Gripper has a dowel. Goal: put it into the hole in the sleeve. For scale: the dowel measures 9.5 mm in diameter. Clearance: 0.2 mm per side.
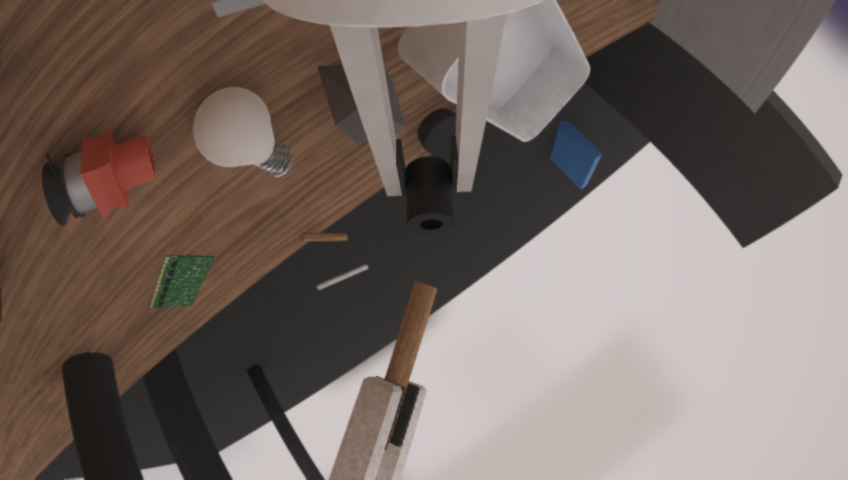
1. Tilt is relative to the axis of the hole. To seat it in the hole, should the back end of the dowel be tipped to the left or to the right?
right
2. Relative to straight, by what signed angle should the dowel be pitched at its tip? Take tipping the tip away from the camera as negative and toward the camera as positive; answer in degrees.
-9.6°
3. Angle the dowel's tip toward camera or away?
away
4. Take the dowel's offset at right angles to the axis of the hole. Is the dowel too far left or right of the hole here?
left
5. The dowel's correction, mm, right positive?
3.6 mm
